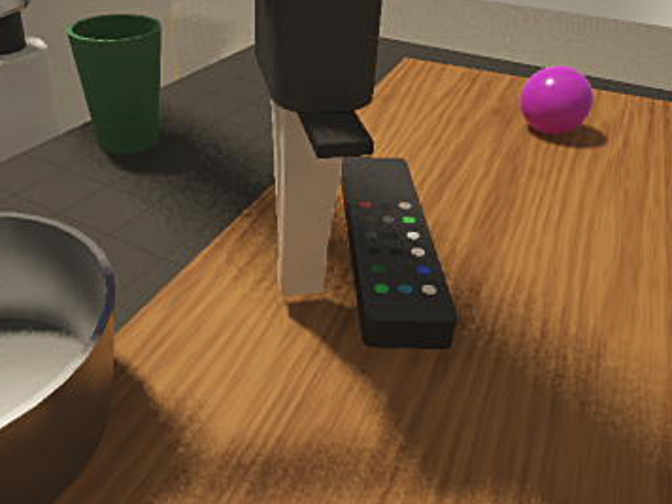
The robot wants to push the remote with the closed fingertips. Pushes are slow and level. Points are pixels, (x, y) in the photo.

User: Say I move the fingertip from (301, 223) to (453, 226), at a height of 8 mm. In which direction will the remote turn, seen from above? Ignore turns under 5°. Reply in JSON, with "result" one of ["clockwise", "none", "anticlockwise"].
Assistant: {"result": "clockwise"}
